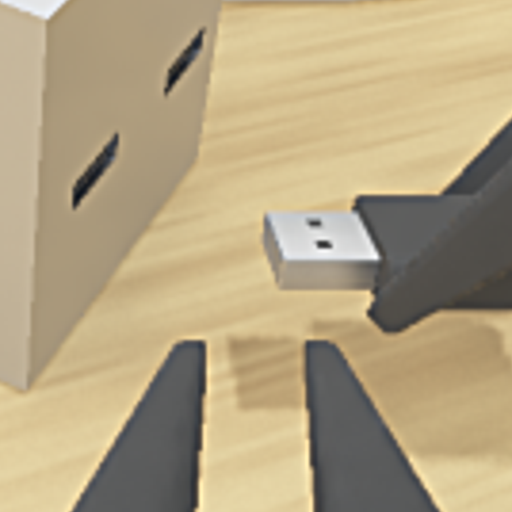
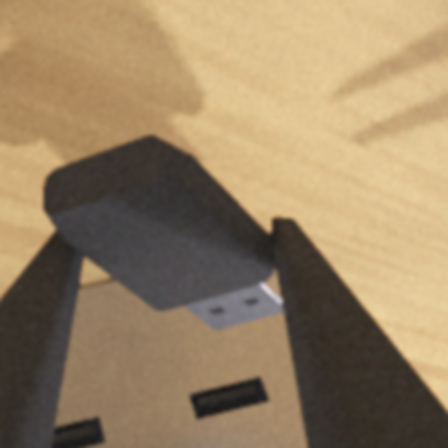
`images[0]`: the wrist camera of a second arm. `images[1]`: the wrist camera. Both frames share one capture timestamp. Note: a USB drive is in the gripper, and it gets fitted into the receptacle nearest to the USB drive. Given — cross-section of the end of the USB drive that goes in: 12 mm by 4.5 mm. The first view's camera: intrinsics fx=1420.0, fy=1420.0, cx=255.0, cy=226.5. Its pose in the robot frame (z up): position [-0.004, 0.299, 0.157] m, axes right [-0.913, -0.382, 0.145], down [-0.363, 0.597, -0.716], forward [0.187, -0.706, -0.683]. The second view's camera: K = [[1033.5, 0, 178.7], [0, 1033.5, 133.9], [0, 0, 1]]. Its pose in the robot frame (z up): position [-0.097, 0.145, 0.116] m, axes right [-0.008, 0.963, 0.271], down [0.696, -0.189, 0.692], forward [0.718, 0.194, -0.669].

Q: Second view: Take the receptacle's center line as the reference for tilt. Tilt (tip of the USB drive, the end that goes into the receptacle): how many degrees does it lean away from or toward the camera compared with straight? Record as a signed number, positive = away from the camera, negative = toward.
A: 13°

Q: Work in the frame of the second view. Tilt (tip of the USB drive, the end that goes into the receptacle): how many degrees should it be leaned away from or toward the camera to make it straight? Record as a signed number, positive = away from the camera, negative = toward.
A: -13°

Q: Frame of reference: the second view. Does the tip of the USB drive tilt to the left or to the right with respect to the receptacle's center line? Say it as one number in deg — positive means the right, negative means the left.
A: 28

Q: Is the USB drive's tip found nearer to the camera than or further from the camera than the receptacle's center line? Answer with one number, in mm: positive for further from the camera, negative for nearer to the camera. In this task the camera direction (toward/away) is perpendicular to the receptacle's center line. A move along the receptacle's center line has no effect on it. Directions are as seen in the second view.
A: 0.4

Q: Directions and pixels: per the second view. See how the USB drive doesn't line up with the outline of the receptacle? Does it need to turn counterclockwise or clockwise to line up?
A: counterclockwise
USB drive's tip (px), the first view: (271, 250)
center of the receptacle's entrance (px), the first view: (95, 170)
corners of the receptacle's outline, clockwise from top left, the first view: (119, 129), (116, 157), (71, 213), (73, 184)
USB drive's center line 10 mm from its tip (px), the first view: (351, 250)
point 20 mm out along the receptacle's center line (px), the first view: (240, 228)
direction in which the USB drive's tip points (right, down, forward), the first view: [-0.98, -0.01, -0.20]
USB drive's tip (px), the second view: (251, 307)
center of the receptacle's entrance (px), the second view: (229, 397)
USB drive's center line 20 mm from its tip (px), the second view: (183, 248)
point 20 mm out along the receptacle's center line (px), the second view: (235, 327)
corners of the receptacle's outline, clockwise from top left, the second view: (187, 393), (260, 375), (270, 401), (196, 420)
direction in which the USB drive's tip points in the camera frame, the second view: [0.48, 0.50, 0.72]
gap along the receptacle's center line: 24.9 mm
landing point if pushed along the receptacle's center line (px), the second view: (241, 396)
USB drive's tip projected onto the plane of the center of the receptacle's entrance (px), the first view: (88, 177)

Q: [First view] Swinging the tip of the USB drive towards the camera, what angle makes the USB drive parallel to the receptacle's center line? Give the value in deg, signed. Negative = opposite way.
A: -23
